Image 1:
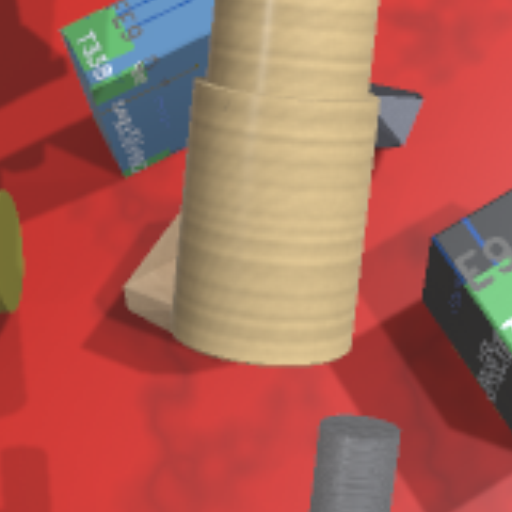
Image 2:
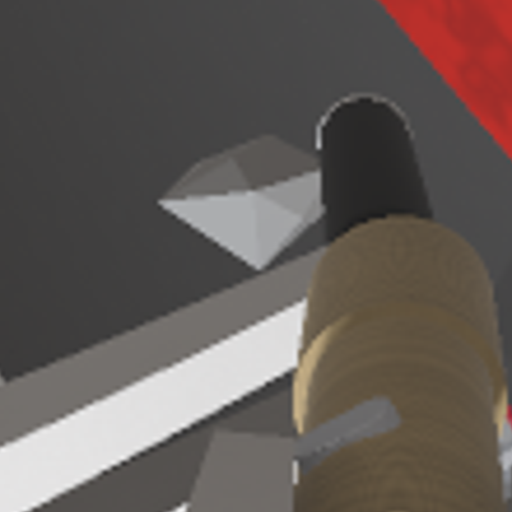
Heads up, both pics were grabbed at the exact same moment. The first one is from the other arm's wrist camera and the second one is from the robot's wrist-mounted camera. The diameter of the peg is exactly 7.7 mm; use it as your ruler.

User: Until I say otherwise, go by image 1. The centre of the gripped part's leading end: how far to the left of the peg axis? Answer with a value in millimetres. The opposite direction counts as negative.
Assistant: 10.4

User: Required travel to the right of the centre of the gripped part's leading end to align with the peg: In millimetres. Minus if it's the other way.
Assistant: 10.4

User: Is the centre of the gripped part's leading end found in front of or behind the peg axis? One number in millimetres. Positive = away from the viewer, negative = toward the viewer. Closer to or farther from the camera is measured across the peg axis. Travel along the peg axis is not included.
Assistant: 4.1

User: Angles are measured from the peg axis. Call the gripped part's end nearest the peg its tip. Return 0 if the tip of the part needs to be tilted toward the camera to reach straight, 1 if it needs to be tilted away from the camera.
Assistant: 0

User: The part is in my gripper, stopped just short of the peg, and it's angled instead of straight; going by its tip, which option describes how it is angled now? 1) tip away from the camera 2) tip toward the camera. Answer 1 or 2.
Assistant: 1
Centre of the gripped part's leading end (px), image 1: (260, 338)
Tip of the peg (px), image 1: (360, 427)
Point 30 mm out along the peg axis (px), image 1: (397, 113)
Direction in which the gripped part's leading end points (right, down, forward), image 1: [-0.11, 0.99, 0.08]
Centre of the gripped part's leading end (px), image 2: (400, 303)
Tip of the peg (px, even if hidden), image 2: (407, 387)
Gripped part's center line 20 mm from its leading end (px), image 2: (400, 382)
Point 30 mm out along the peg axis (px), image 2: (428, 509)
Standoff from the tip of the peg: 6.6 mm
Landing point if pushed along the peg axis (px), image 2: (396, 282)
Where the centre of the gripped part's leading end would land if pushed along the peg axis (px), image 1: (253, 403)
